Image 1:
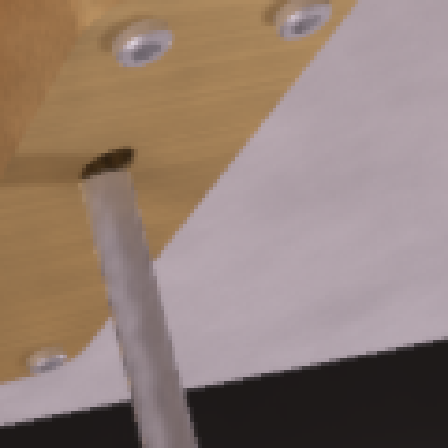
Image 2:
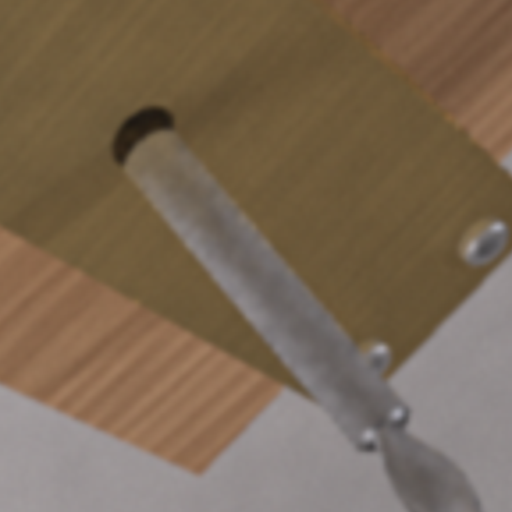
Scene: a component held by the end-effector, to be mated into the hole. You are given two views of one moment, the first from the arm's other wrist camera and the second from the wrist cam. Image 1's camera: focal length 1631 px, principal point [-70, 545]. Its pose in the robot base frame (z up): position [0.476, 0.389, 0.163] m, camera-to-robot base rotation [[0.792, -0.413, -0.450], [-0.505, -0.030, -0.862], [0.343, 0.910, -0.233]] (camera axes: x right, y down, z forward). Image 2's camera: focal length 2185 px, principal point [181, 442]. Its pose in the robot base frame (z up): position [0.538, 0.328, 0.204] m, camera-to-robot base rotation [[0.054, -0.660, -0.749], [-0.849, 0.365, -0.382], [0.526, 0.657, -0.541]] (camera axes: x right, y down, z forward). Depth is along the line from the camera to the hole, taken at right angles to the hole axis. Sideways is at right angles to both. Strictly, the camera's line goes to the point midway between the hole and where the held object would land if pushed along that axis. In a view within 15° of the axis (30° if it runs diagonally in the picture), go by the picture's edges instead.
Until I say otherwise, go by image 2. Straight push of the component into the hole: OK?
Not yet. Tilt the component's tail end 12° nearer to the camera, pivoting on its leading end. Move the component 0.001 m nearer to the camera. Then slide it straight in.
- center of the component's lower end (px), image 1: [103, 174]
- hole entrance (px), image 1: [108, 165]
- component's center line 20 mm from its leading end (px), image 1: [160, 406]
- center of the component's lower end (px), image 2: [147, 148]
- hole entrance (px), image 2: [143, 136]
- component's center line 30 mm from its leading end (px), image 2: [418, 471]
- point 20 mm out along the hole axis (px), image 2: [306, 318]
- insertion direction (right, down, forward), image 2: [-0.53, -0.66, 0.54]
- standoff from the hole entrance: 0.001 m
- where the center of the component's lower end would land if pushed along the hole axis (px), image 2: [143, 144]
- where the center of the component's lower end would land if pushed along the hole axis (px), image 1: [101, 169]
